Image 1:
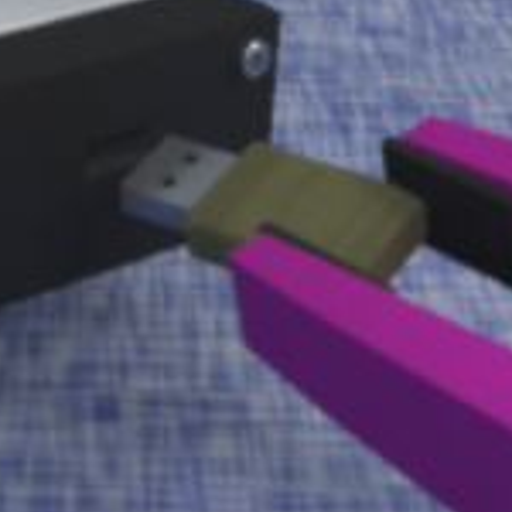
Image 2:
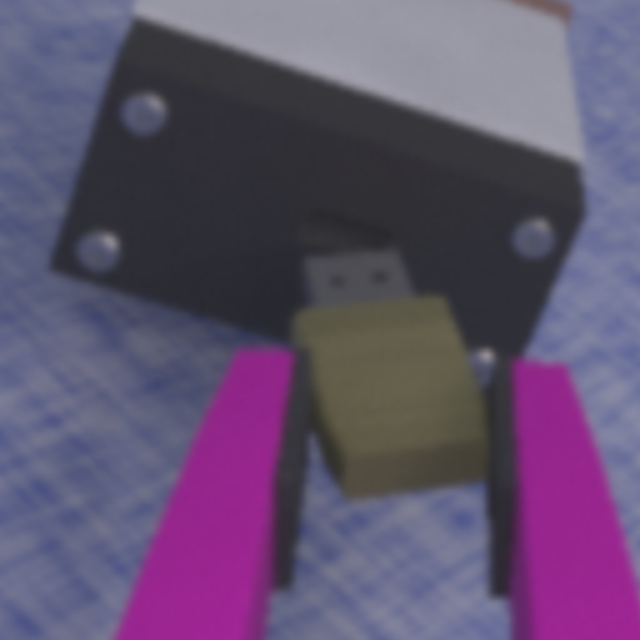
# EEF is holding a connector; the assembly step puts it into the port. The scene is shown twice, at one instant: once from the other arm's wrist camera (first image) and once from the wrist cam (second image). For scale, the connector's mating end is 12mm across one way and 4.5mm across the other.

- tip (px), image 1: (145, 172)
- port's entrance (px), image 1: (124, 150)
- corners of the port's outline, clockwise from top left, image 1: (88, 144), (161, 122), (159, 157), (86, 179)
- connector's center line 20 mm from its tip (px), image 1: (274, 214)
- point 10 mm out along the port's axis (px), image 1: (174, 177)
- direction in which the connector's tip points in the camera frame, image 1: [-0.85, -0.27, 0.45]
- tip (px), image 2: (349, 268)
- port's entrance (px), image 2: (350, 239)
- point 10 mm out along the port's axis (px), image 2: (345, 280)
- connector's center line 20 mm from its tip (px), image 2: (382, 366)
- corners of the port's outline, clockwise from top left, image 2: (309, 207), (403, 237), (390, 270), (296, 241)
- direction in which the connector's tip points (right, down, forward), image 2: [-0.28, -0.42, 0.86]
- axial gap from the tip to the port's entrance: 3 mm
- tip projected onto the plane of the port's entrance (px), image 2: (351, 254)
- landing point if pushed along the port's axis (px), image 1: (128, 163)

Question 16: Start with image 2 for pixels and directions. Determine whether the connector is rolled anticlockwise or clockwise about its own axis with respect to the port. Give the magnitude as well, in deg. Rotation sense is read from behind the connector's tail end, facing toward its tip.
anticlockwise, 17 degrees

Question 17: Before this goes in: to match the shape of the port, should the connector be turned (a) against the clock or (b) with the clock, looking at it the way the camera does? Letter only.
b

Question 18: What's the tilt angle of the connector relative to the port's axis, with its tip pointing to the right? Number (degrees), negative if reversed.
-15

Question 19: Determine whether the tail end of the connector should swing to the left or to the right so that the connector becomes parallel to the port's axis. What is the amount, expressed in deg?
left, 15 degrees

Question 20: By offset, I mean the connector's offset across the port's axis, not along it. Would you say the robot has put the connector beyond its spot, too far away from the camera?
Yes

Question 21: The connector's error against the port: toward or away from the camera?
Away

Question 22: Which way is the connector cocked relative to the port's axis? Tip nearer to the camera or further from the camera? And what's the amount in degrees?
nearer, 3 degrees

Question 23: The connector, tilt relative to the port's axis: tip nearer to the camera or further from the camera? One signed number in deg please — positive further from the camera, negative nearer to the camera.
-3

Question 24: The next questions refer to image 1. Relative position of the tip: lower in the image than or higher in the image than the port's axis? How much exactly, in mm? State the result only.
lower, 1 mm

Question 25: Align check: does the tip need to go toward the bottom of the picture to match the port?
no

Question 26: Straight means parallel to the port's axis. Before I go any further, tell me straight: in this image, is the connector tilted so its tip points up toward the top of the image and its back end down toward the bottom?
No

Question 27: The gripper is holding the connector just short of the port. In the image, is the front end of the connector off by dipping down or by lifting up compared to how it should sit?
down
